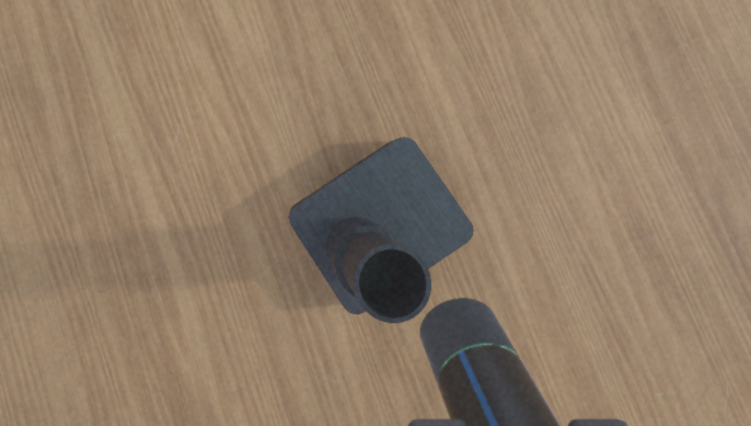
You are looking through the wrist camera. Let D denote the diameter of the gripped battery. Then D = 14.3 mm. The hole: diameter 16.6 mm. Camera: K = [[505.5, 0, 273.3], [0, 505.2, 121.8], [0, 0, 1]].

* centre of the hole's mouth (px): (392, 283)
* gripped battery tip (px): (457, 328)
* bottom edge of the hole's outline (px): (393, 318)
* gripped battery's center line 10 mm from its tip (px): (477, 370)
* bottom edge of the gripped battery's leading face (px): (452, 357)
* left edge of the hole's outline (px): (359, 283)
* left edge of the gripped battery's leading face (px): (419, 328)
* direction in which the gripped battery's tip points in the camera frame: [0.00, -0.34, 0.94]
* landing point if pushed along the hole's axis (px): (416, 291)
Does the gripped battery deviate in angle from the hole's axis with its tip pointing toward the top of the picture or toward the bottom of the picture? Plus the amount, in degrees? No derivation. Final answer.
26° up
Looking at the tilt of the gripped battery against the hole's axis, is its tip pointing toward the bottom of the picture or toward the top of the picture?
up
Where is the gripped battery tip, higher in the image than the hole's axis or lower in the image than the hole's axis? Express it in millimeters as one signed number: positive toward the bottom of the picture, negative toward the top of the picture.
2.0
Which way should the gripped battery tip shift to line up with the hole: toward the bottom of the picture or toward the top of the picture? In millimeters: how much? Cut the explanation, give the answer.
2.0 mm up
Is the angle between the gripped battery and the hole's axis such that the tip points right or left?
left
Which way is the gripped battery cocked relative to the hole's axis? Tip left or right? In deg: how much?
2° left
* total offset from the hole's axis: 6.1 mm
